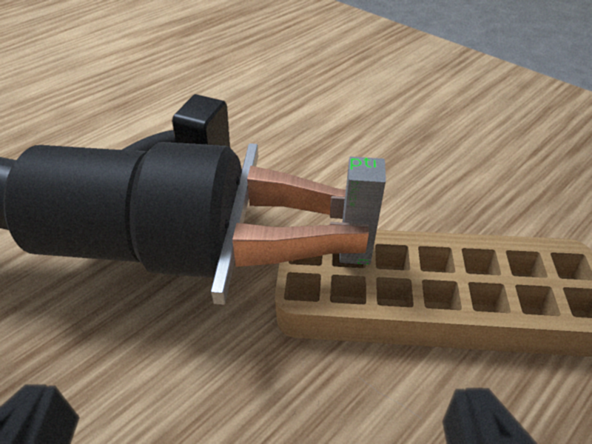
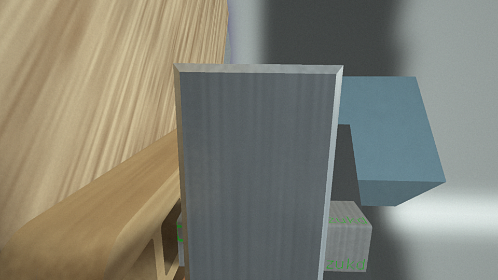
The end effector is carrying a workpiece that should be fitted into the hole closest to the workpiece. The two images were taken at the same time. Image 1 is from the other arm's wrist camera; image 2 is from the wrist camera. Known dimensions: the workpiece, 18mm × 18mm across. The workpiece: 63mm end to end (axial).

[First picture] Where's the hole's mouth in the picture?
[349, 254]

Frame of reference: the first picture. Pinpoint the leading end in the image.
[355, 251]

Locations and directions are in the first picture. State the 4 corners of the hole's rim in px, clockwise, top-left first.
[333, 241], [365, 243], [365, 268], [331, 266]

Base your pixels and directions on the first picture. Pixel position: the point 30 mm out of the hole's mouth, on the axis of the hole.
[351, 218]

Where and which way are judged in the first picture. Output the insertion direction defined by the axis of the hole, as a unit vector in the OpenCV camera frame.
[0.03, 0.70, 0.71]

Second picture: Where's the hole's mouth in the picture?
[173, 234]

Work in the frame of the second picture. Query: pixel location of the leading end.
[185, 229]

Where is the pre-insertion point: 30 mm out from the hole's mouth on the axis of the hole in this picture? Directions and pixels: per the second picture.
[257, 237]

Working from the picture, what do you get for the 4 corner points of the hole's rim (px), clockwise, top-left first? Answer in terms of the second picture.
[180, 196], [183, 241], [165, 278], [160, 225]

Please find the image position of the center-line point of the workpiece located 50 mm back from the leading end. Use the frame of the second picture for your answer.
[321, 233]

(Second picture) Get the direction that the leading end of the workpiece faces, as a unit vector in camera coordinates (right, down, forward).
[-1.00, -0.02, 0.03]

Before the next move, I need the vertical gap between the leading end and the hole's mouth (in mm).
3.1 mm

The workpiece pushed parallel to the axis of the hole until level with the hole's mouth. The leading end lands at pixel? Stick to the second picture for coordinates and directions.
[176, 229]

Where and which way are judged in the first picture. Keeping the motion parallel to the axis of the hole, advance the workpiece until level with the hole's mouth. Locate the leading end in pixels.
[354, 255]

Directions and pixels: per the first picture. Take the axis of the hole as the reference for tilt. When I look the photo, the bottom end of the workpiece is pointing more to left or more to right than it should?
left

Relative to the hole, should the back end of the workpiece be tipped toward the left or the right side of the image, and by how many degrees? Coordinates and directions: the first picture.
Toward the left side, 2 degrees

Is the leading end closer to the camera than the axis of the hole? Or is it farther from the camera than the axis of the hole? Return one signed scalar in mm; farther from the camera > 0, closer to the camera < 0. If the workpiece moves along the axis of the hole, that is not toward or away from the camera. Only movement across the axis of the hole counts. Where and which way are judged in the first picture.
0.0
